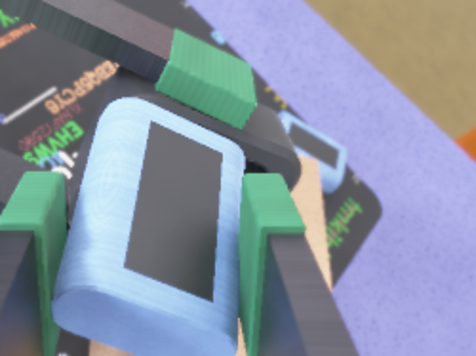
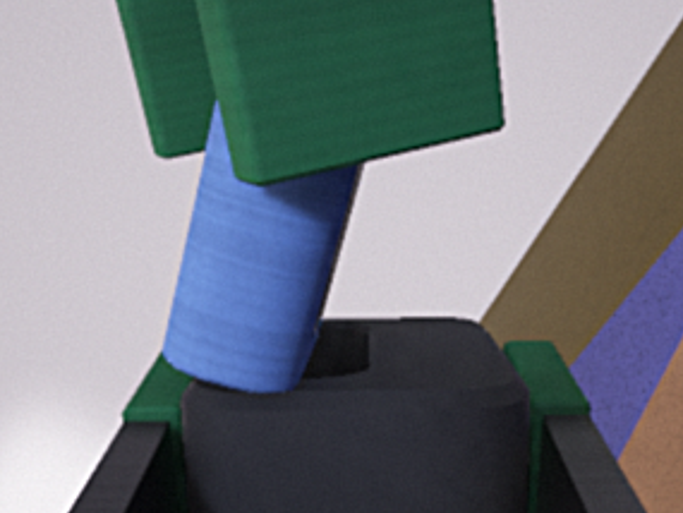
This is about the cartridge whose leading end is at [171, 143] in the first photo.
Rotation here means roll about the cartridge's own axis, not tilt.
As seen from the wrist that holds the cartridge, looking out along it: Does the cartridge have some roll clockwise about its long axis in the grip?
yes
